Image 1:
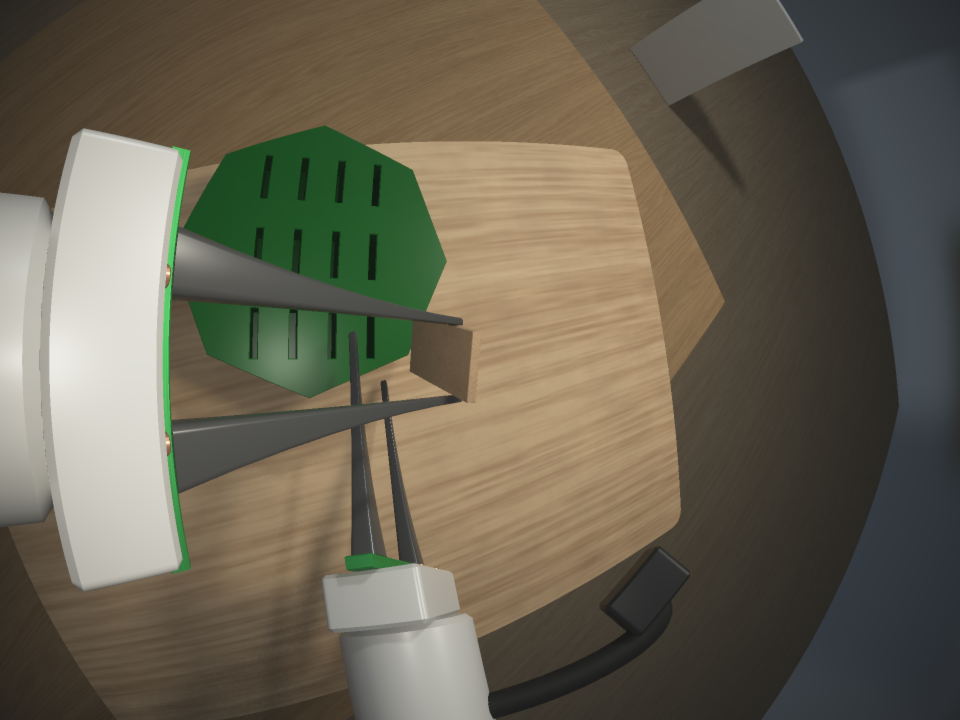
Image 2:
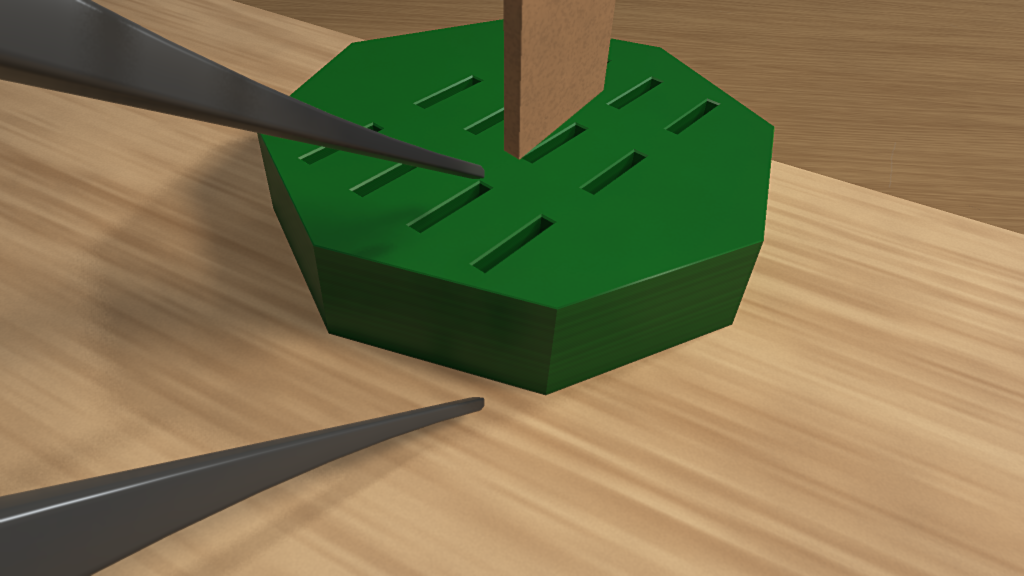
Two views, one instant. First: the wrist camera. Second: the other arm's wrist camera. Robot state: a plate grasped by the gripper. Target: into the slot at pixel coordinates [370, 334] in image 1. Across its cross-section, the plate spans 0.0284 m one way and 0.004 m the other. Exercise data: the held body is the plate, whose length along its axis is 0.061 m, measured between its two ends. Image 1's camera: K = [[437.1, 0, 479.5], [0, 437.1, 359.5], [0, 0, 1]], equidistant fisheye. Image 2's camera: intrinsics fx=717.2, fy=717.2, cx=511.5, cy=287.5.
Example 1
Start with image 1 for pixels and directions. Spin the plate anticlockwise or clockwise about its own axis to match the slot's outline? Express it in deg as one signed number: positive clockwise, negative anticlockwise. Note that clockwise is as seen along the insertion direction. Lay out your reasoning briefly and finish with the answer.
Across its tip, its midline runs from (413, 371) to (416, 316)
Matched to the slot, that would run from (413, 371) to (416, 316)
So it's rolled about 0°
So: 0
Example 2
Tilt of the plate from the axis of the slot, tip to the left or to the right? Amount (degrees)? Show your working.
Tip at (414, 344)
50 mm back along its center line: (460, 362)
If it were straight, that would be at (451, 339)
The difference has a component of 10.7 px to the right
At about 2.26 px/mm, that's 10.7 / 2.26 = 4.7 mm
Its tail end leans asin(4.7 / 50) = 5° that way, so its tip points to the left
So: Left, 5 degrees
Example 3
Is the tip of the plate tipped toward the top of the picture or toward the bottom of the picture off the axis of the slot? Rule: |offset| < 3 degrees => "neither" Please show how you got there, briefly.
Tip at (414, 344)
50 mm back along its center line: (460, 362)
If it were straight, that would be at (451, 339)
The difference has a component of 22.3 px toward the bottom of the picture
At about 2.45 px/mm, that's 22.3 / 2.45 = 9.1 mm
Its tail end leans asin(9.1 / 50) = 10° that way, so its tip points toward the top of the picture
So: Up
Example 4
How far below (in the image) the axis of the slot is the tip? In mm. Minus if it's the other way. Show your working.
Tip at (414, 344), slot at (370, 334)
Gap along the axis ≈ 45.3 mm
Pushed straight in, it lands at (392, 346)
Its miss has a component of 11.7 px toward the bottom of the picture
Scale that way ≈ 1.65 px/mm
Offset = 11.7 / 1.65 = 7.1 mm
So: +7.1
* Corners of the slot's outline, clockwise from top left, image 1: (367, 310), (374, 310), (374, 358), (366, 358)
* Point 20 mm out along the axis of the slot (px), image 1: (377, 332)
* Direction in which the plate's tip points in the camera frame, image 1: [-0.51, -0.18, 0.84]
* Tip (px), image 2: (555, 119)
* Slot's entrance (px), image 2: (514, 242)
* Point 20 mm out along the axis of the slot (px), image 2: (519, 179)
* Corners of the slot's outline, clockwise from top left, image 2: (472, 263), (541, 215), (554, 221), (484, 271)
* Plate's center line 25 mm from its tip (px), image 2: (563, 13)
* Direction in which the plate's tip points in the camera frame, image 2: [-0.01, 0.58, 0.81]
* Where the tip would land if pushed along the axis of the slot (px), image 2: (538, 279)
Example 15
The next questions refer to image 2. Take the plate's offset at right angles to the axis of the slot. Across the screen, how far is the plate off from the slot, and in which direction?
7.1 mm to the right
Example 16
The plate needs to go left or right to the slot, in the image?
Left
